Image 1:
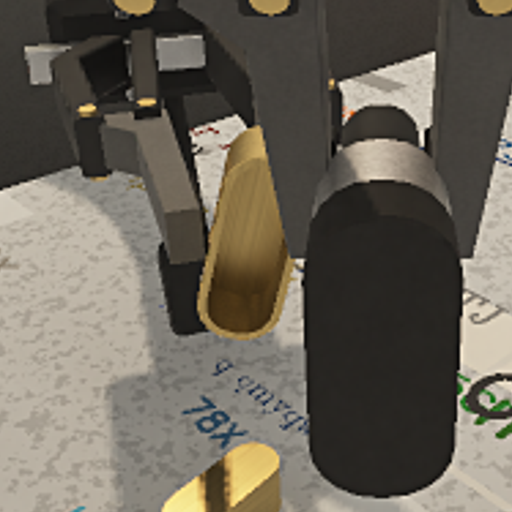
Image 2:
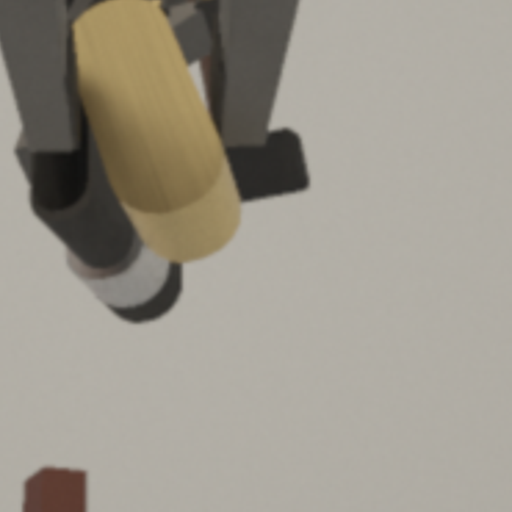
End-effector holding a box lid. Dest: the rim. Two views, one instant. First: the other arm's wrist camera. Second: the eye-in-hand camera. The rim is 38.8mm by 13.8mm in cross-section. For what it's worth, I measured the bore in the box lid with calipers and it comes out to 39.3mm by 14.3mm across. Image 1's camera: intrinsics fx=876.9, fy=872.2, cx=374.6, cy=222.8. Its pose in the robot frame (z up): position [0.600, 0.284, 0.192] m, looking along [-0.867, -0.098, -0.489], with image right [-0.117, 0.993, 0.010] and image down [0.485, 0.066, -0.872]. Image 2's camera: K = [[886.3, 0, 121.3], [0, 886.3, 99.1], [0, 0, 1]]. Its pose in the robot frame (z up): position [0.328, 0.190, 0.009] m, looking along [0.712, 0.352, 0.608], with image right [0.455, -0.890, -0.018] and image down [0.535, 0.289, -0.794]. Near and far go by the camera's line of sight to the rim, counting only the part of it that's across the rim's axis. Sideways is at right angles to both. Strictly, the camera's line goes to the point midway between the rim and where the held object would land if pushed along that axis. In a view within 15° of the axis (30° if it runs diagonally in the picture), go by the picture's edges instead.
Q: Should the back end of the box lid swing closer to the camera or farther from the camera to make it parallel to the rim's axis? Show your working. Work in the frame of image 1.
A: Leading end at x=252, y=253
10 mm back along its center line: x=254, y=232
If it were straight, that would be at x=258, y=231
The difference has a component of 1.7 px farther from the camera
At about 4.06 px/mm, that's 1.7 / 4.06 = 0.4 mm
Its back end leans asin(0.4 / 10) = 2° that way, so its leading end points closer to the camera
Answer: Closer

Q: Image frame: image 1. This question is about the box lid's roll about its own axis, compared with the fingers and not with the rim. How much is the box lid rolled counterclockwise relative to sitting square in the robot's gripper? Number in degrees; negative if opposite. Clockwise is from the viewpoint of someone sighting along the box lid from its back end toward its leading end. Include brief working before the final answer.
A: Across its leading end, its midline runs from x=209, y=245 to x=295, y=261
Square in the fingers, that would run from x=209, y=256 to x=296, y=250
So it's rolled about 16° counterclockwise
Answer: 16

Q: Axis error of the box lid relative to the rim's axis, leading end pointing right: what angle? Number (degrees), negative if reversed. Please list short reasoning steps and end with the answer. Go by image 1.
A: Leading end at x=252, y=253
10 mm back along its center line: x=254, y=232
If it were straight, that would be at x=258, y=231
The difference has a component of 4.4 px left
At about 4.65 px/mm, that's 4.4 / 4.65 = 0.9 mm
Its back end leans asin(0.9 / 10) = 5° that way, so its leading end points right
Answer: 5

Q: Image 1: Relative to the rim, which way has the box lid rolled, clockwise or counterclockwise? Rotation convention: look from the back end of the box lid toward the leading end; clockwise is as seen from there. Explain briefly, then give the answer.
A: Across its leading end, its midline runs from x=209, y=245 to x=295, y=261
Matched to the rim, that would run from x=208, y=255 to x=296, y=251
So it's rolled about 15° counterclockwise
Answer: Counterclockwise

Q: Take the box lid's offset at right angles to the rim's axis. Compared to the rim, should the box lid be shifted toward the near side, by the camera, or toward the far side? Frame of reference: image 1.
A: Toward the near side, 21.3 mm.

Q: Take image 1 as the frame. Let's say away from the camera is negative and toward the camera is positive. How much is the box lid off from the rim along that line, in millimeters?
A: -21.3 mm
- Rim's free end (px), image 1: x=380, y=204
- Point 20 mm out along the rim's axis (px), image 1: x=379, y=162
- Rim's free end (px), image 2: x=61, y=137
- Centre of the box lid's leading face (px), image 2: x=165, y=154
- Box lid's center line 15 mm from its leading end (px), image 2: x=146, y=111
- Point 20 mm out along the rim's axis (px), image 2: x=19, y=86
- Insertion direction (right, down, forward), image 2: [0.35, 0.53, 0.78]
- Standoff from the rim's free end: 13.2 mm
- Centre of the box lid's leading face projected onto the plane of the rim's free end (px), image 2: x=186, y=187
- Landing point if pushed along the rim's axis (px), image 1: x=244, y=285
